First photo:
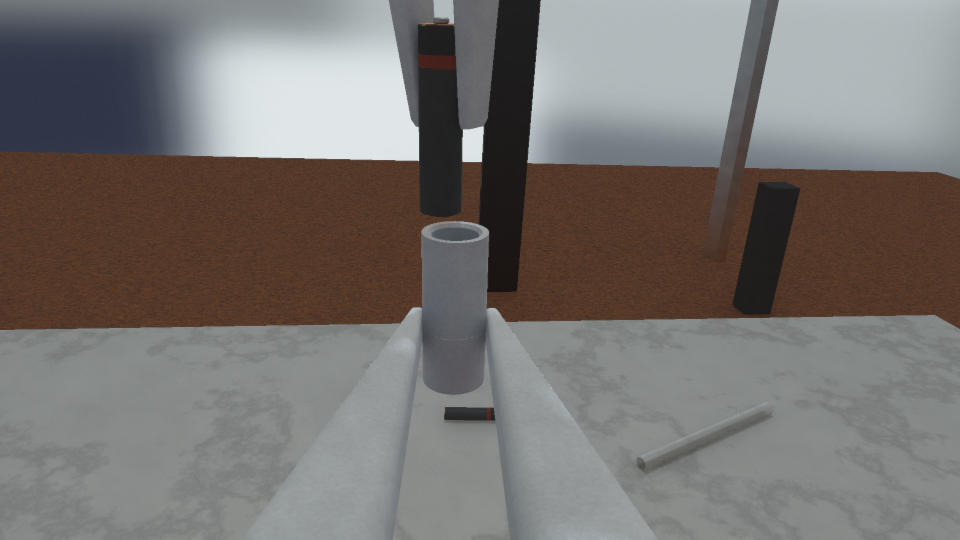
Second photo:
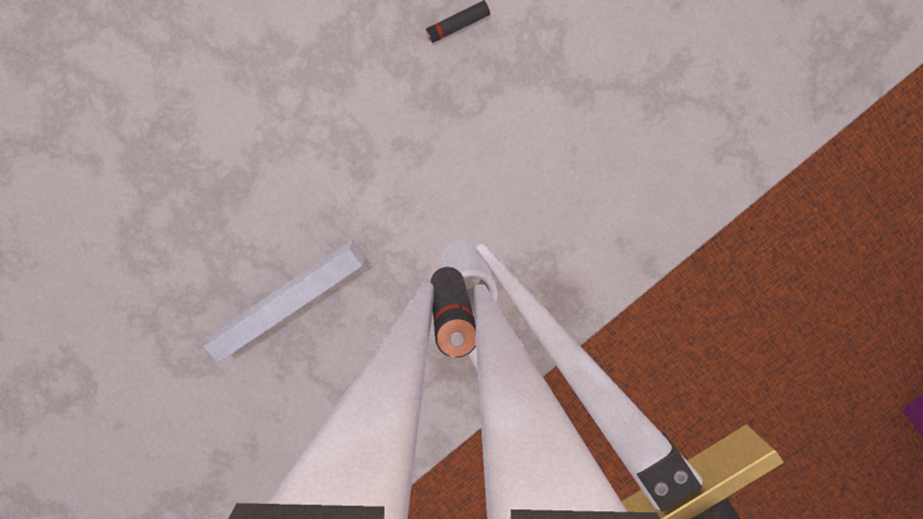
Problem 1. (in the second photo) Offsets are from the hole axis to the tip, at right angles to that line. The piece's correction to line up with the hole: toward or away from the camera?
Away
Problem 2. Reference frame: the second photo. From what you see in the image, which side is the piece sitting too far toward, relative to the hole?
The left
